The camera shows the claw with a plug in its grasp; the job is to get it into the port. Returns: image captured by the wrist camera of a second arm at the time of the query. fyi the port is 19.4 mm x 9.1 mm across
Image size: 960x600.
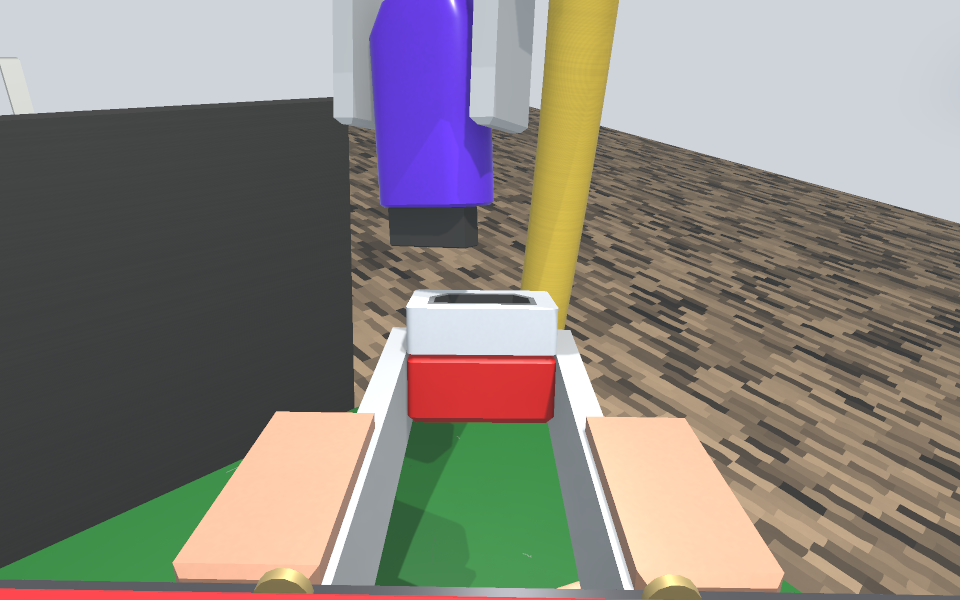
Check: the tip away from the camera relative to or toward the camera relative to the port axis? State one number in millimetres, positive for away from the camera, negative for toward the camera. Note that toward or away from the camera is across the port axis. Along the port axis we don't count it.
+5
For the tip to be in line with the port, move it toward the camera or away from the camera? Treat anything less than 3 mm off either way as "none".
toward
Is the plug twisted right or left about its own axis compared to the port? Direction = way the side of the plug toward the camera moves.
left
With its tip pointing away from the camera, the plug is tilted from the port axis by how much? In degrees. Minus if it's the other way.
0
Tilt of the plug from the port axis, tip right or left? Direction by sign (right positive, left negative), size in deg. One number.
+3
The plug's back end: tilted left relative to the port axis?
yes
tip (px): (438, 245)
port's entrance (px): (481, 298)
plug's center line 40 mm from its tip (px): (428, 43)
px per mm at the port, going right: 4.8
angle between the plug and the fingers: 4°
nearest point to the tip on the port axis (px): (482, 248)
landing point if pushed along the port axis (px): (438, 293)
